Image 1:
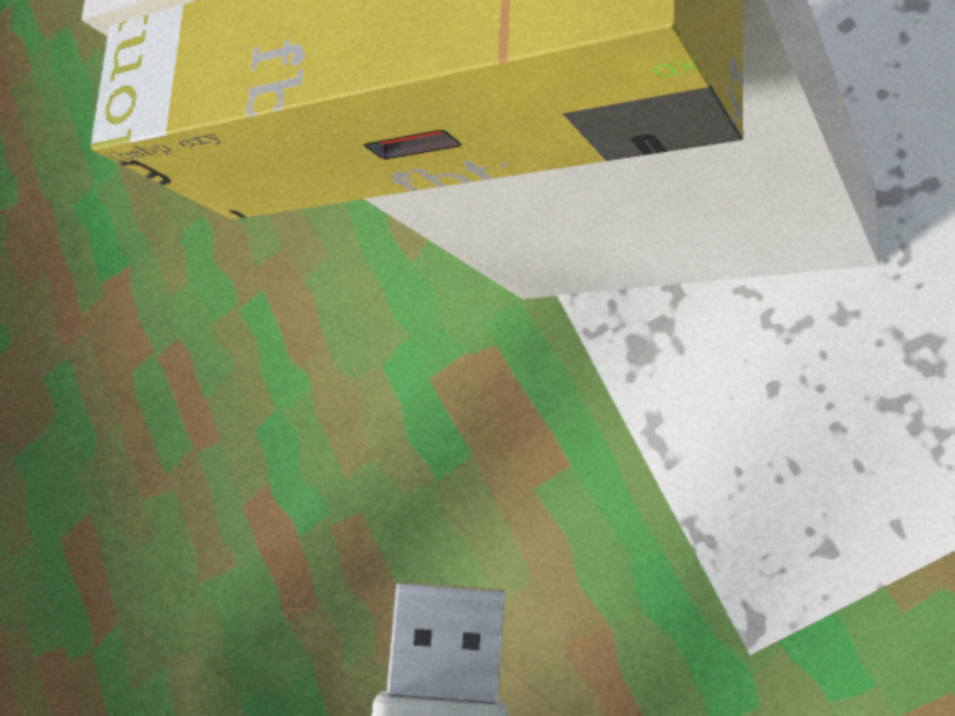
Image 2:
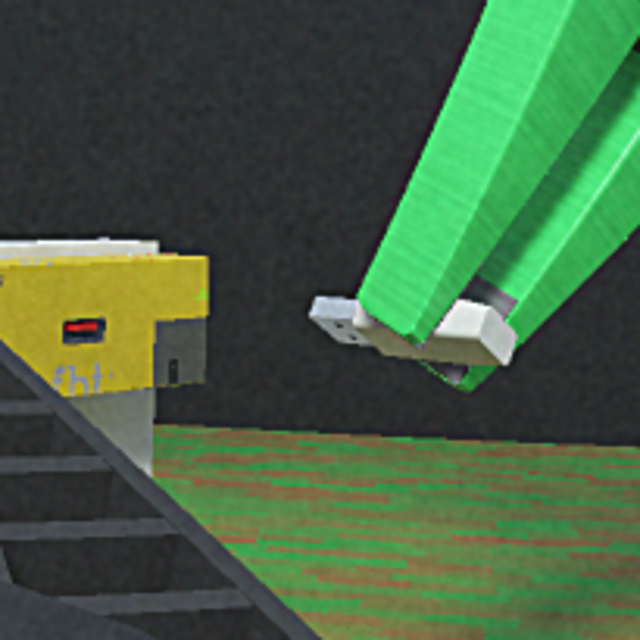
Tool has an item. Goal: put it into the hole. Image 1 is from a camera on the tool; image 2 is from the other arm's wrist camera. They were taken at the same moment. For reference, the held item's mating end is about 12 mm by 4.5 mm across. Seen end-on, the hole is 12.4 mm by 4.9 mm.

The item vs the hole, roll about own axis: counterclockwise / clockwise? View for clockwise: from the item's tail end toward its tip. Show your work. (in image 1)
Across its tip, its midline runs from (397, 581) to (504, 589)
Matched to the hole, that would run from (405, 581) to (499, 589)
So it's rolled about 30° clockwise
=> Clockwise
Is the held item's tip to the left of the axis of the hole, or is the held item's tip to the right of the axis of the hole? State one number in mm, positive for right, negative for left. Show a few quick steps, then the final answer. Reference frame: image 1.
Tip at (451, 585), hole at (412, 144)
Gap along the axis ≈ 58.4 mm
Pushed straight in, it lands at (480, 107)
Its miss has a component of 65.0 px right
Scale that way ≈ 7.64 px/mm
Offset = 65.0 / 7.64 = 8.5 mm
=> 8.5
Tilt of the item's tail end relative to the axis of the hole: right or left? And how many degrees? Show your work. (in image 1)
Tip at (451, 585)
10 mm back along its center line: (443, 678)
If it were straight, that would be at (445, 679)
The difference has a component of 1.7 px left
At about 9.12 px/mm, that's 1.7 / 9.12 = 0.2 mm
Its tail end leans asin(0.2 / 10) = 1° that way, so its tip points right
=> 1 deg left
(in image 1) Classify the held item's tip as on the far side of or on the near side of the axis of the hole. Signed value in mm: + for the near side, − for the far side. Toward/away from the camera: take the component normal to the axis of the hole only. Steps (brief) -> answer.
Image 1: tip at (451, 585), hole at (412, 144)
Image 2: tip at (327, 319), hole at (84, 331)
Let g be the gap along the axis, d the offset away from image 1's camera, and s the offset to the right in image 1
s ≈ 8.5 mm
In image 1 it looks 47.8 mm out along the axis: 0.91 g + 0.41 d - 0.01 s = 47.8
In image 2 it looks -8.2 mm across the axis (down is positive): 0.92 d + 0.39 s = -8.2
Solving: g = 58.3 mm, d = -12.5 mm
=> 12.5
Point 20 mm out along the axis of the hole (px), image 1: (401, 284)
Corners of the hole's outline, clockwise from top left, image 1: (364, 144), (442, 130), (460, 145), (384, 158)
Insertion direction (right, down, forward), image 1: [0.06, -0.97, 0.23]
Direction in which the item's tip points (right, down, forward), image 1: [0.08, -0.97, 0.22]
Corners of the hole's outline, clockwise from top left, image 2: (64, 321), (104, 319), (103, 340), (64, 343)
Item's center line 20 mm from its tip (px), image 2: (405, 327)
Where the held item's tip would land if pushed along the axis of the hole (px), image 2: (128, 300)
